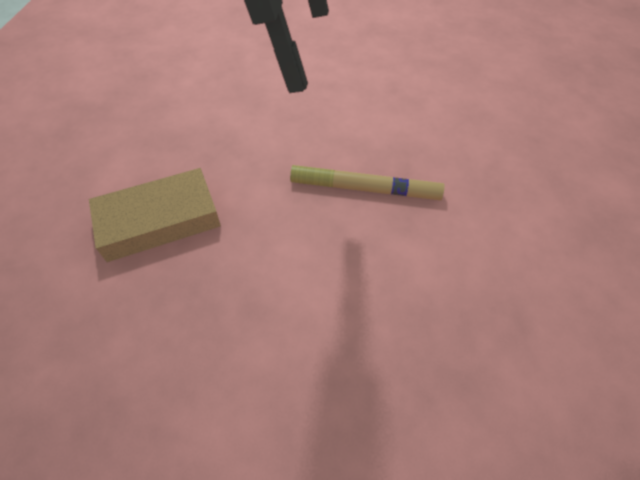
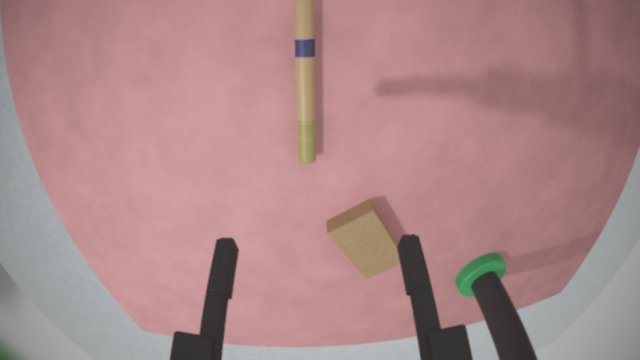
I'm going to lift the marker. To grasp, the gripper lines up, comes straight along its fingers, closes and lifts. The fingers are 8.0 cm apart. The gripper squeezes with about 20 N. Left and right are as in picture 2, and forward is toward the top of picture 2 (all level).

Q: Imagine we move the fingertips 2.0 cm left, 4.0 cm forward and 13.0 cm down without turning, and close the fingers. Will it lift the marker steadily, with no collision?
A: Yes

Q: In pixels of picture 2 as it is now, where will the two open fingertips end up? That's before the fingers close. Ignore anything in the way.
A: (243, 98) and (337, 96)

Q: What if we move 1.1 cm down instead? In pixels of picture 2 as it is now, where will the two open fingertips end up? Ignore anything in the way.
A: (241, 229) and (393, 226)

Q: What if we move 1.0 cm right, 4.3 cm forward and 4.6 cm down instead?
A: (260, 127) and (404, 126)

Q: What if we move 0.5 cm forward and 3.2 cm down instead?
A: (247, 198) and (386, 196)

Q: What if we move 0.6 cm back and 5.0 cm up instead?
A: (217, 341) and (424, 336)
